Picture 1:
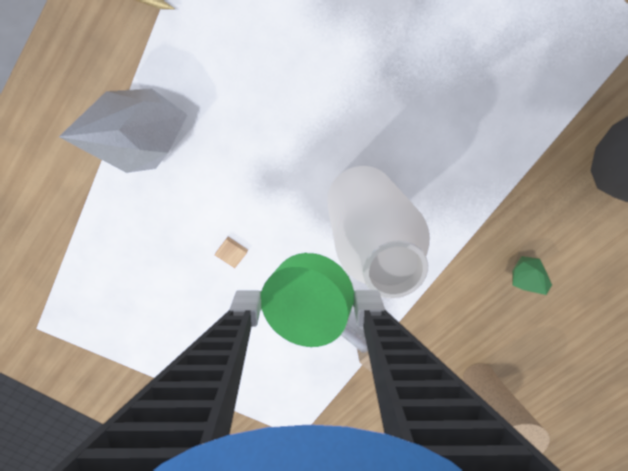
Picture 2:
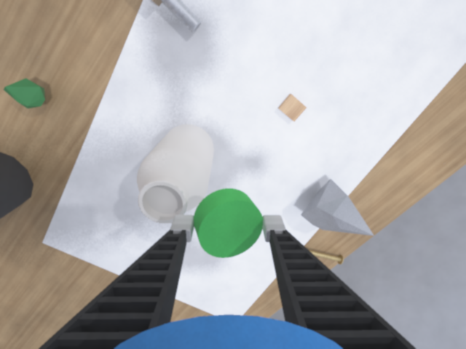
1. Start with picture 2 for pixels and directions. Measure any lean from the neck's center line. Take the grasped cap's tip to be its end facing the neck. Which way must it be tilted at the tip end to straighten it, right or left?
right
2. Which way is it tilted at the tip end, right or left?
left
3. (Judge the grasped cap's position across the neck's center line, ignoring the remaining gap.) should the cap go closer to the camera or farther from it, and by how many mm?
farther from the camera, 11.8 mm
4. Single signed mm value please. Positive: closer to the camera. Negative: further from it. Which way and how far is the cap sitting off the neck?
11.8
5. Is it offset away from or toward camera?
Toward
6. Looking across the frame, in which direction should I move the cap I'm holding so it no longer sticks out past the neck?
To the left.
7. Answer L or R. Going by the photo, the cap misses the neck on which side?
R
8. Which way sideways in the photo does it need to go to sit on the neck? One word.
left
